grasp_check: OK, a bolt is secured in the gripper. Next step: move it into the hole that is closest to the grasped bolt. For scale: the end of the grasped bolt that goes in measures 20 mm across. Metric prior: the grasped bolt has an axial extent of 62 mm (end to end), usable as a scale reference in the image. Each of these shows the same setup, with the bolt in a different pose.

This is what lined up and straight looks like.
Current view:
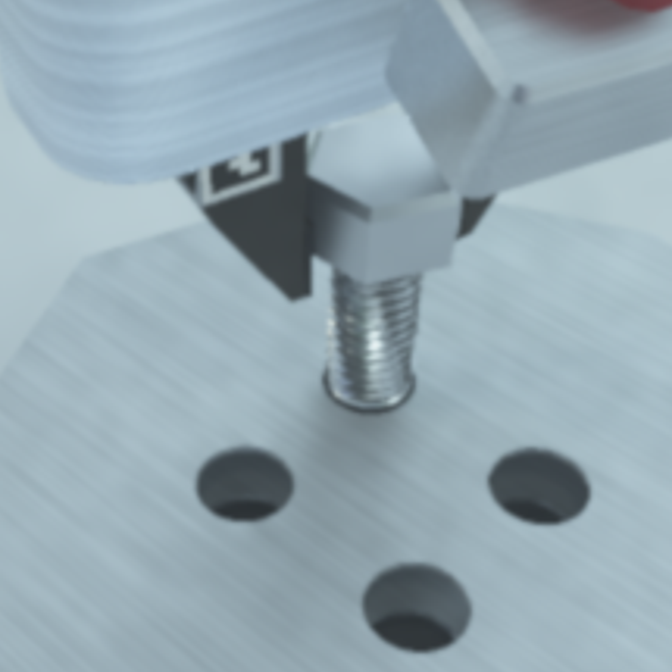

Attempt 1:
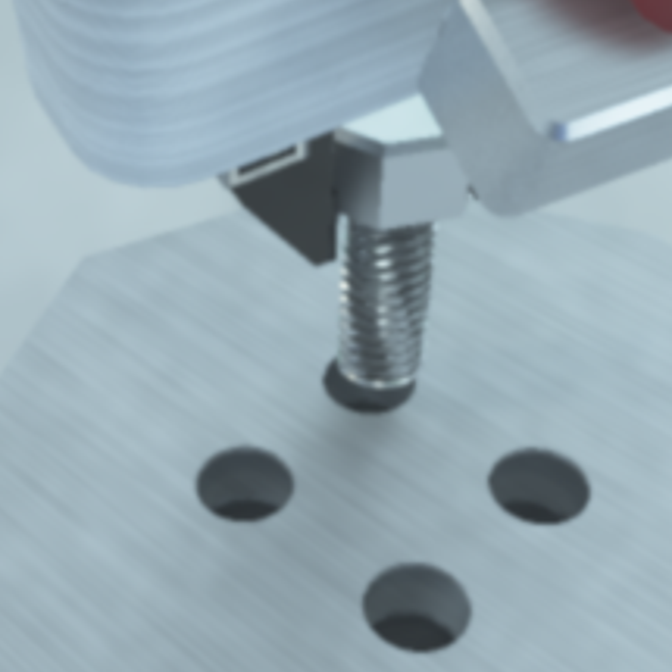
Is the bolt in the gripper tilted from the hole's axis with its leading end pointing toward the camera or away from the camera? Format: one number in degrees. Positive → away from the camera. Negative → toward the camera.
-10
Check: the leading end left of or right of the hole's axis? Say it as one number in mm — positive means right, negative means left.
2.2

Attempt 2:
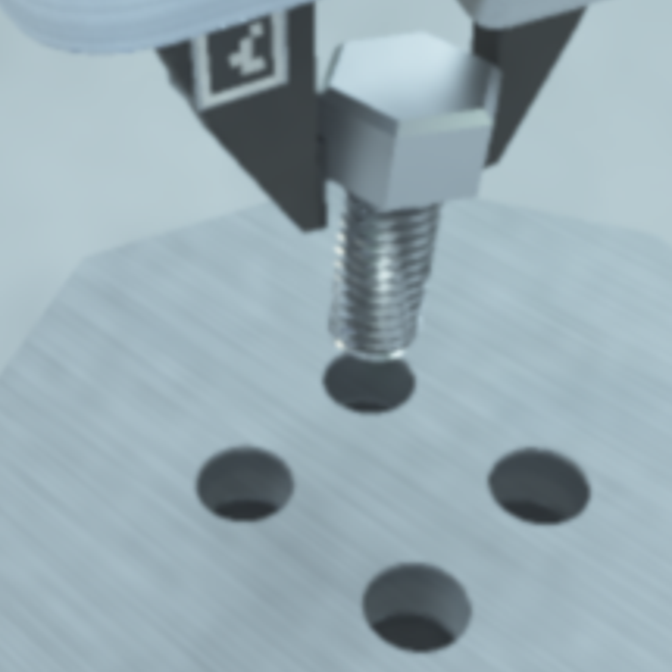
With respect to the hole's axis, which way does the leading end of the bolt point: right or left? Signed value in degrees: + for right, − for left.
-3
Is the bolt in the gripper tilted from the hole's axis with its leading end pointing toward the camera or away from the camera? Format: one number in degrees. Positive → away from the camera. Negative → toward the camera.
-2

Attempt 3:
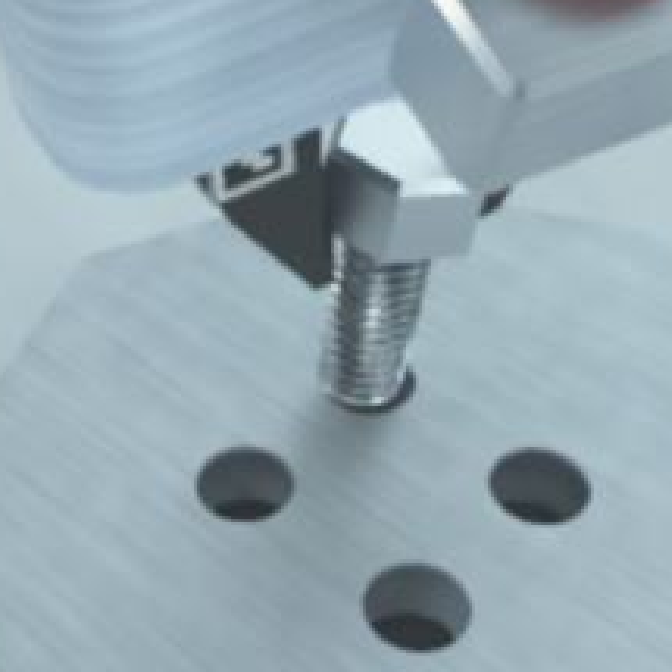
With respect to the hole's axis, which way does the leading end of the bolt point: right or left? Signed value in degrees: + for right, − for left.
-7
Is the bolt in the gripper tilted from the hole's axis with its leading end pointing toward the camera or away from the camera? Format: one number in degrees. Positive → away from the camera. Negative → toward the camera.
-5
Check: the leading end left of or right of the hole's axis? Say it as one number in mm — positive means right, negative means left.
-2.7

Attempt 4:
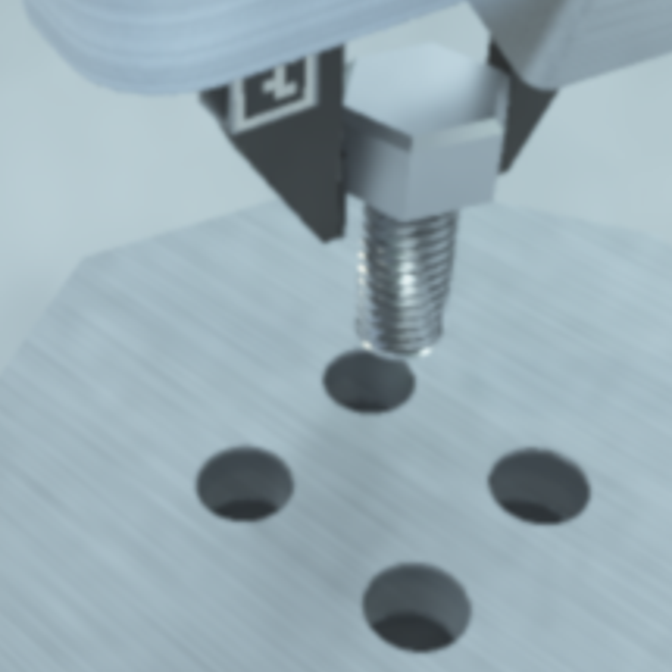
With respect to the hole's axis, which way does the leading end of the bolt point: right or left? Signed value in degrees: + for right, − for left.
0
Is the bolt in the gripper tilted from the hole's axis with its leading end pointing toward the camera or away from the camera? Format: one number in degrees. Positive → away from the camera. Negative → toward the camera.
0
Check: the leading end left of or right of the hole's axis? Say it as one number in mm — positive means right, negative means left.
5.9

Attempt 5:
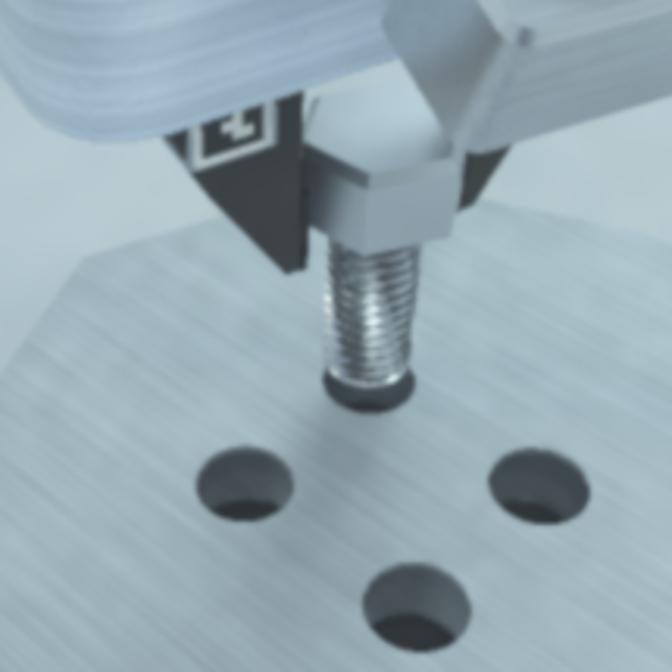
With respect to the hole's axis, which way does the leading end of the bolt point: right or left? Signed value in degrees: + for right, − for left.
0
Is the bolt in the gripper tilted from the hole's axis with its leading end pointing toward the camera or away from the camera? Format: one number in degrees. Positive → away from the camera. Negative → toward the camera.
0
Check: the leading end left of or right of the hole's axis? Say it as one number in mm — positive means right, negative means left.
-0.8

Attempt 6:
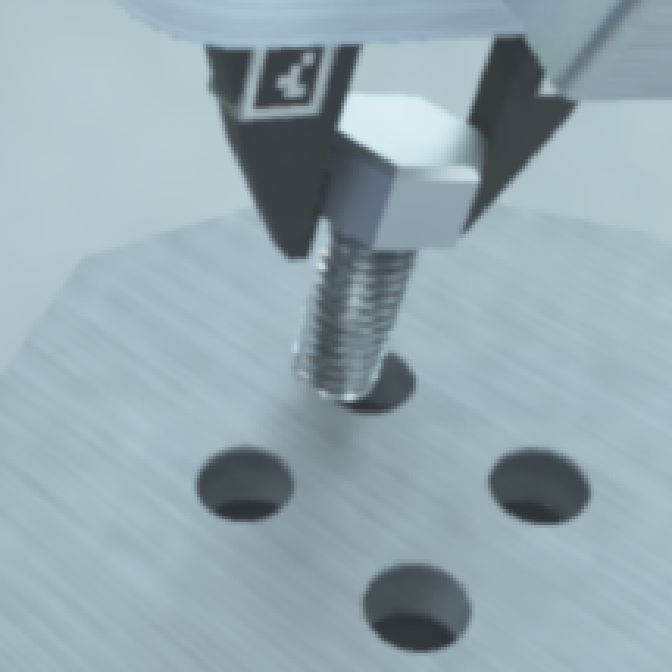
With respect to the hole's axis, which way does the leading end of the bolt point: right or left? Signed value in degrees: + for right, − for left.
-12
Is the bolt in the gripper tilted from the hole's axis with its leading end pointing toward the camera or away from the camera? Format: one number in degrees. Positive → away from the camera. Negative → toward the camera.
-8
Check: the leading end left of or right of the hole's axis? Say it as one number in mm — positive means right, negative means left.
-8.6

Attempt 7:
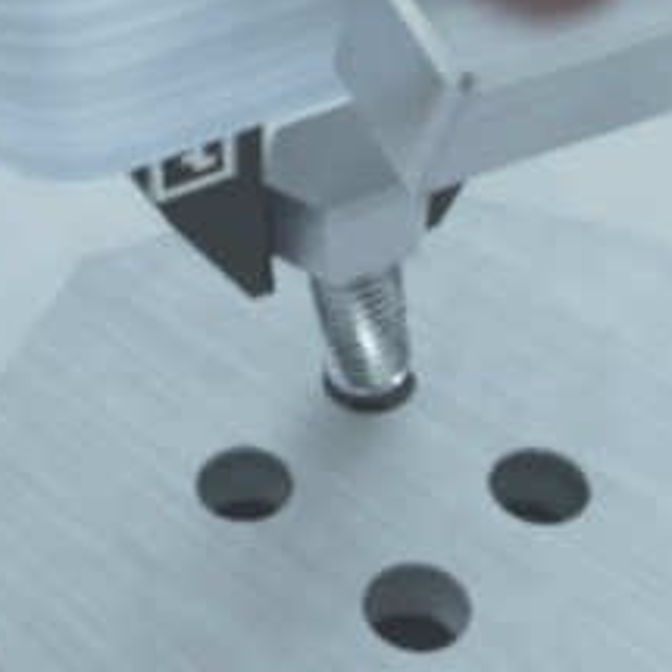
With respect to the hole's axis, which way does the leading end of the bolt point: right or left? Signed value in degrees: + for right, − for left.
8
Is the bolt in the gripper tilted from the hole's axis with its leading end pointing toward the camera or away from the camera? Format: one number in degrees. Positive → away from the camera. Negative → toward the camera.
5
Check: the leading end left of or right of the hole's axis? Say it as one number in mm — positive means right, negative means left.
-0.5
